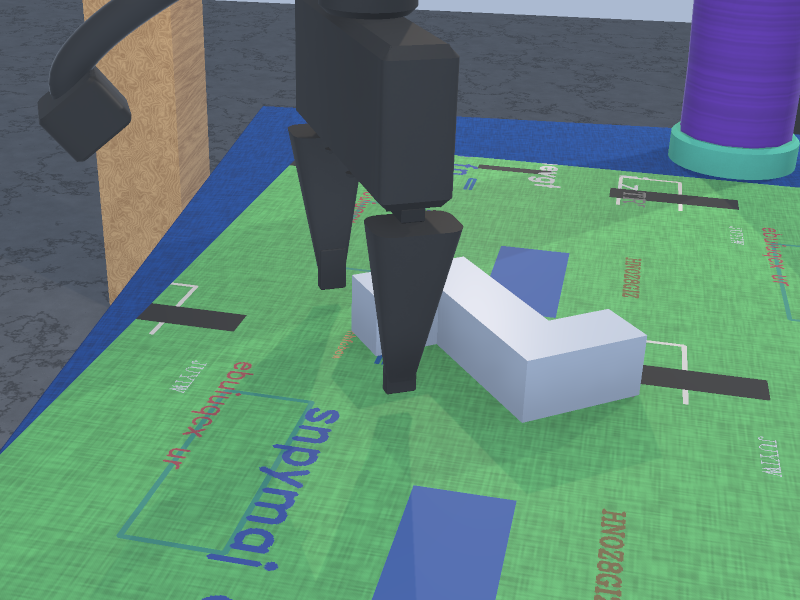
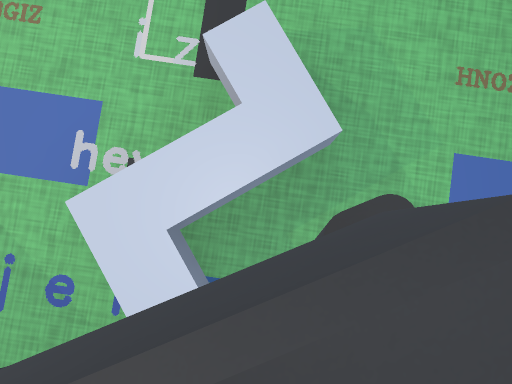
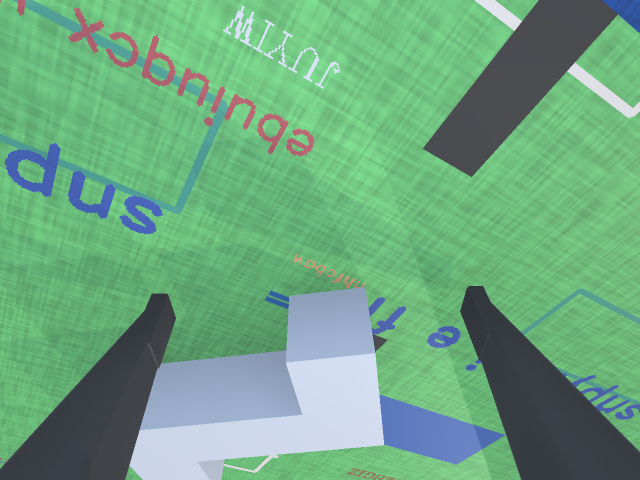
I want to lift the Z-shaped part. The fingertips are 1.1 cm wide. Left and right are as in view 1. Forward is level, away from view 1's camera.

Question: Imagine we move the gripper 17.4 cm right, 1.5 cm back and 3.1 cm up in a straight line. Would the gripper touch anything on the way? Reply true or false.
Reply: true
